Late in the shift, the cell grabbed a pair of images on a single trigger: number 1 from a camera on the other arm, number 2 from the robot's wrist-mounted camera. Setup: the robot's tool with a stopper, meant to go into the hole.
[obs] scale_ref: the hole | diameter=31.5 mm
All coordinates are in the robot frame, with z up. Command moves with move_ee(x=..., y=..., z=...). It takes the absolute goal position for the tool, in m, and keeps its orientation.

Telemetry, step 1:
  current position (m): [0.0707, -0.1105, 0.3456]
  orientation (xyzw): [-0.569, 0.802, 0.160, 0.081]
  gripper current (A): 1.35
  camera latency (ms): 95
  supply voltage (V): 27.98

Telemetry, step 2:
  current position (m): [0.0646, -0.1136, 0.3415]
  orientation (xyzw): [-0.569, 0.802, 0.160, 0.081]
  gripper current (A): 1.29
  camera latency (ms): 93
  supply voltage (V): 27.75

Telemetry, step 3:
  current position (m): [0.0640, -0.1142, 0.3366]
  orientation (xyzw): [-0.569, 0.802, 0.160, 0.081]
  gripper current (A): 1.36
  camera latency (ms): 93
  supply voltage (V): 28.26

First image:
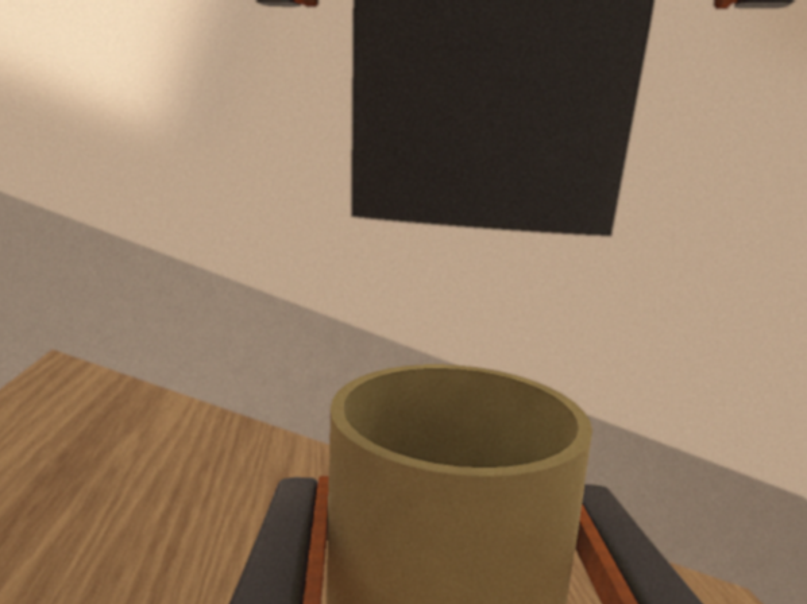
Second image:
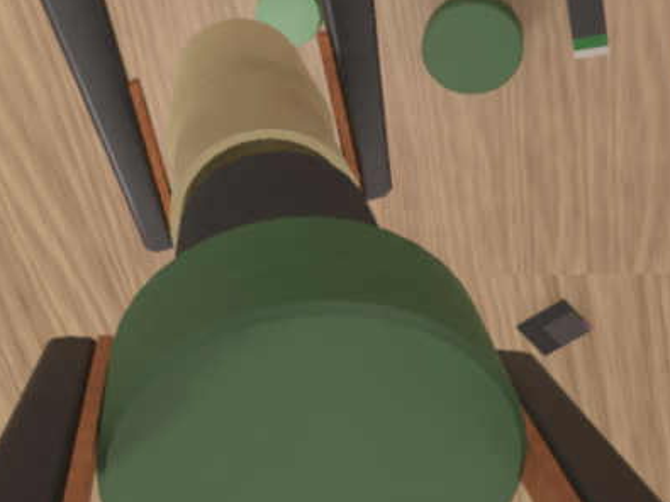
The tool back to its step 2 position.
move_ee(x=0.0646, y=-0.1136, z=0.3415)
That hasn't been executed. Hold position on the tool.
move_ee(x=0.0640, y=-0.1142, z=0.3366)
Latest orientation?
[-0.569, 0.802, 0.160, 0.081]
